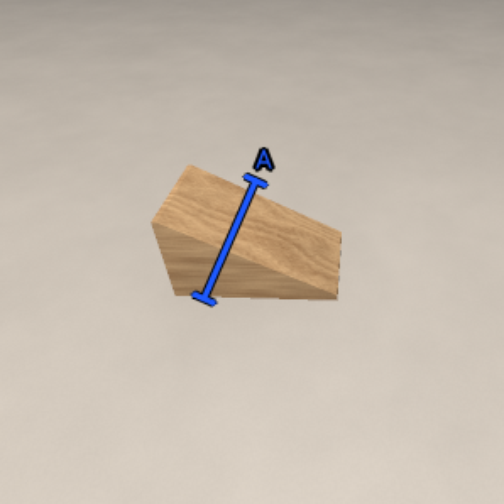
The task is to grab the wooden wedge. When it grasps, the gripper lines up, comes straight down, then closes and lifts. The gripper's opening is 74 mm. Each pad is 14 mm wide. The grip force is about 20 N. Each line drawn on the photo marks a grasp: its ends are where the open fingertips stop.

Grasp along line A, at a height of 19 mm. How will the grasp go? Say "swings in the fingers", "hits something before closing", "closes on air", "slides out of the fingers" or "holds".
holds
